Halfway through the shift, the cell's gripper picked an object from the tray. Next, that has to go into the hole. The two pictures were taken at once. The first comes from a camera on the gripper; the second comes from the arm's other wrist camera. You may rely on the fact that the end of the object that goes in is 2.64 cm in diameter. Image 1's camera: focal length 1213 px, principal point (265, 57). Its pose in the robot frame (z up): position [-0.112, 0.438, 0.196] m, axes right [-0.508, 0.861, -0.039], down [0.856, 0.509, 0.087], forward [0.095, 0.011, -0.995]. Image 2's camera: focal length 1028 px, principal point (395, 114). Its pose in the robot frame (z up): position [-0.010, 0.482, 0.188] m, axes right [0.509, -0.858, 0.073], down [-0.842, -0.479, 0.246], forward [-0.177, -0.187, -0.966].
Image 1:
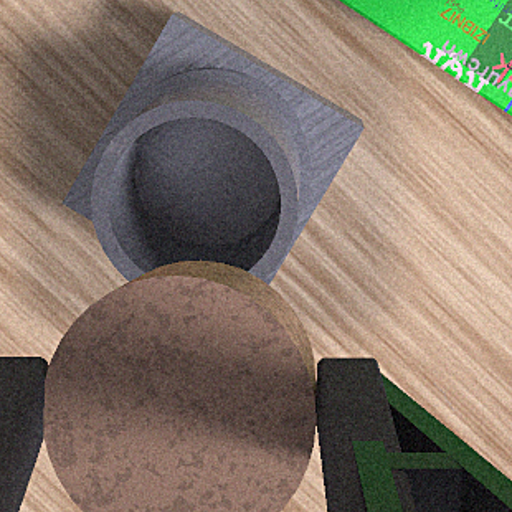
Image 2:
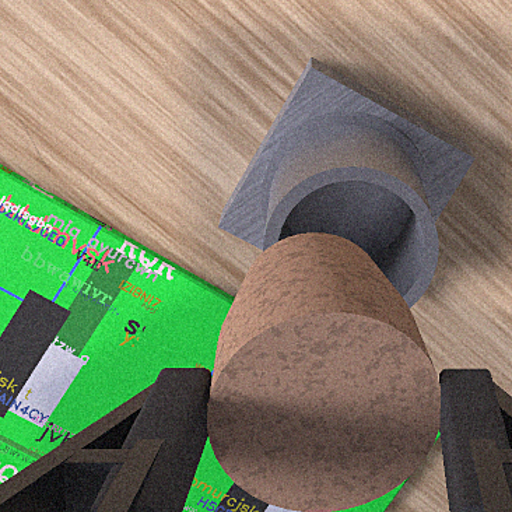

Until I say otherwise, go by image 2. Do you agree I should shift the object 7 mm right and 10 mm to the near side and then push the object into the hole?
Not yet. That move goes the wrong way. Swing the object's back end 3.5° left and 5.3° to the near side, pivoting on its leading end. Shift the object 7 mm right and 10 mm to the far side. Then slide it straight in.
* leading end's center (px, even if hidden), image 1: (217, 348)
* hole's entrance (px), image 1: (194, 203)
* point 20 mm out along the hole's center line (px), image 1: (180, 233)
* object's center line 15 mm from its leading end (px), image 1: (198, 380)
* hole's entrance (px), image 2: (351, 250)
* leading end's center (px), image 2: (312, 296)
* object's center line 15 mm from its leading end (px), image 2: (319, 353)
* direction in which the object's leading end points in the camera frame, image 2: [-0.13, -0.33, 0.93]
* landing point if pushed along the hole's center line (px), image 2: (313, 202)
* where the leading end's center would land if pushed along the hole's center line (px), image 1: (237, 263)
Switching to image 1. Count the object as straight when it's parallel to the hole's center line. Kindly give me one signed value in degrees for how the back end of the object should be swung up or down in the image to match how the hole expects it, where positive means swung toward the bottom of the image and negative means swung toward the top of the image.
+5.2°
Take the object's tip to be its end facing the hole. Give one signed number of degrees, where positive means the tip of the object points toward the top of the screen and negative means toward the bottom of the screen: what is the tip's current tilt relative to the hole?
-5.2
